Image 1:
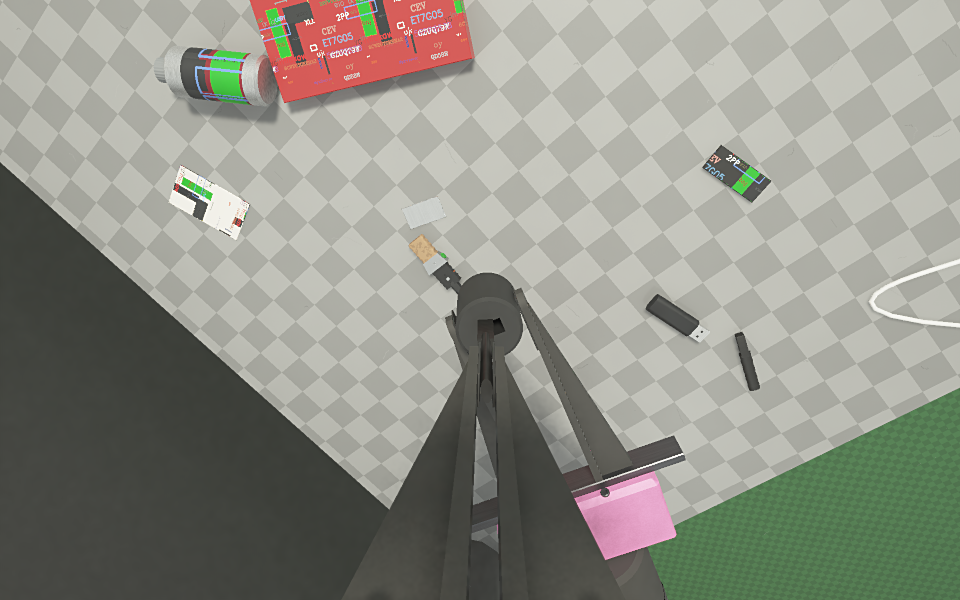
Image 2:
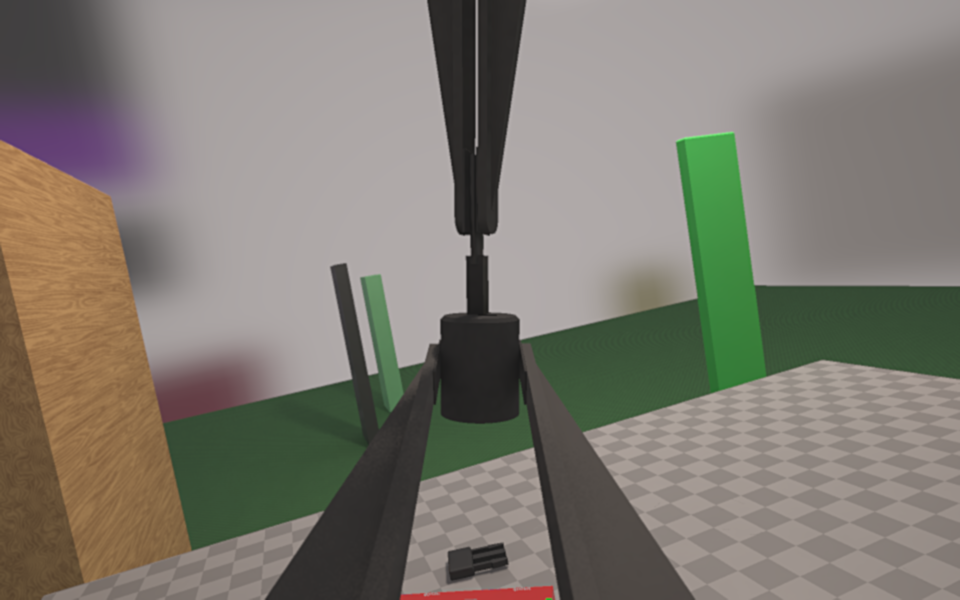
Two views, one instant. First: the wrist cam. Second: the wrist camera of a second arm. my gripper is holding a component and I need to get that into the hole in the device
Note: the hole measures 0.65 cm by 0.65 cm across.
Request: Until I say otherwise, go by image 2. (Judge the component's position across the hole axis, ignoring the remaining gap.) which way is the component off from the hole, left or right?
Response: left
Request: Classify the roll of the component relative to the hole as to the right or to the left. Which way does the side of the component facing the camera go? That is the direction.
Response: left
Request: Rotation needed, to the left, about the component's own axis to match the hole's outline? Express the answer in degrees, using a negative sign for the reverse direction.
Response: -19
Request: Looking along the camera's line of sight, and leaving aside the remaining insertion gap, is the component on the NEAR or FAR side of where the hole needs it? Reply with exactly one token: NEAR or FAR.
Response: FAR
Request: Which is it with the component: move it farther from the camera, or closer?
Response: Move it closer to the camera, 2 mm.
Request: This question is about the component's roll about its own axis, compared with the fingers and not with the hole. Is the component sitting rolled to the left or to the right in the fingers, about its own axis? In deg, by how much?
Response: right, 4°
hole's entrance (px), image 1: (495, 327)
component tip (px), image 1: (485, 326)
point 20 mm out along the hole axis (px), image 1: (497, 348)
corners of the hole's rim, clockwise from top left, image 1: (484, 323), (499, 317), (505, 331), (490, 337)
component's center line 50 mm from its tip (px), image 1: (486, 384)
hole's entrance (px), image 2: (487, 315)
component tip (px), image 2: (477, 313)
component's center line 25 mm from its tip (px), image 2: (477, 242)
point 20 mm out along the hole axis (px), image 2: (487, 257)
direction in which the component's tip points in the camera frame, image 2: [0.01, 1.00, 0.04]
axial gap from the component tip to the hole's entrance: 0 mm
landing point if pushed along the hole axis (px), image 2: (477, 314)
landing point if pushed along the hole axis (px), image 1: (485, 326)
